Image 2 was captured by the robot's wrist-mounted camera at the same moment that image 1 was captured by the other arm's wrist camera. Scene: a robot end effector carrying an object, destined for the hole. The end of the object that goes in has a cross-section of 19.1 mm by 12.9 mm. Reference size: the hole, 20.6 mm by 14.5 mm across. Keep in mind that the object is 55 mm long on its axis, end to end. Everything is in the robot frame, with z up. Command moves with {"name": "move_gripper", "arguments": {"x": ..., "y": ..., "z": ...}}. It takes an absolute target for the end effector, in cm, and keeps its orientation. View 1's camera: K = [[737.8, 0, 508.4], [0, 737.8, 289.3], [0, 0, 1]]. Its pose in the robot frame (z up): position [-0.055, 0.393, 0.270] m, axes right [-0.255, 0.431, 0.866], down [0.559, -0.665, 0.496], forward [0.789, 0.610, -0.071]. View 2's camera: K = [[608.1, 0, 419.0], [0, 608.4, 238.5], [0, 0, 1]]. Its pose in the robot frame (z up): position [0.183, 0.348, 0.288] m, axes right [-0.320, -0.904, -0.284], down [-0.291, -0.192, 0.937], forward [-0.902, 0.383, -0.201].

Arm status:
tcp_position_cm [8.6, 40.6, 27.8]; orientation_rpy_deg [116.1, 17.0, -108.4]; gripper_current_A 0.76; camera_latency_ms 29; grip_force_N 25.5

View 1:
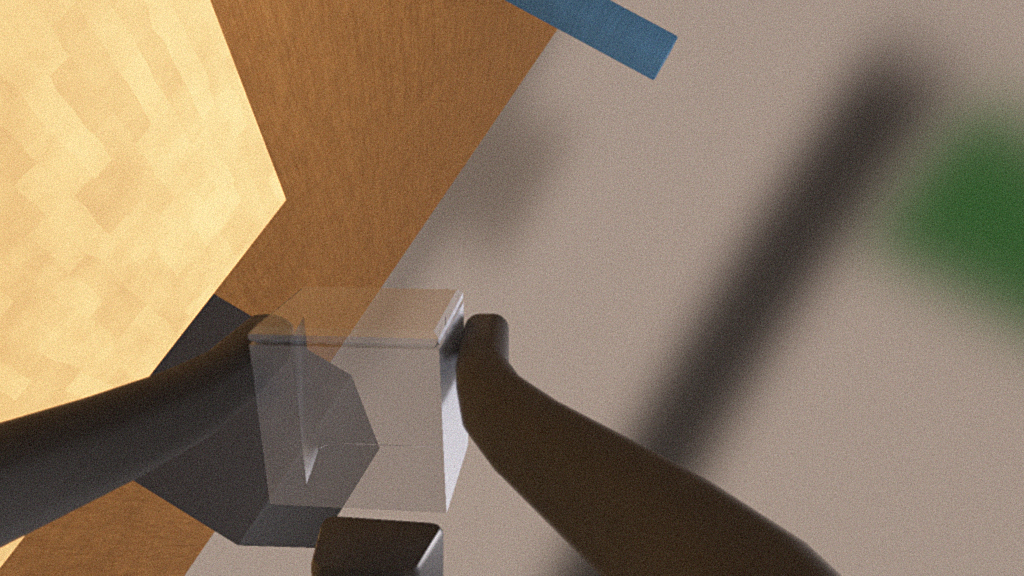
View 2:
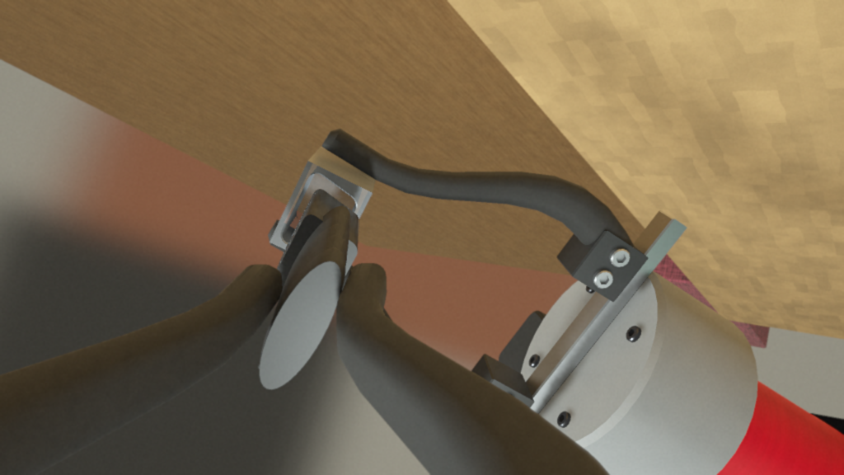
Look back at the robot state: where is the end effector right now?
[8.6, 40.6, 27.8]
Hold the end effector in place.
{"name": "move_gripper", "arguments": {"x": 8.6, "y": 40.6, "z": 27.8}}
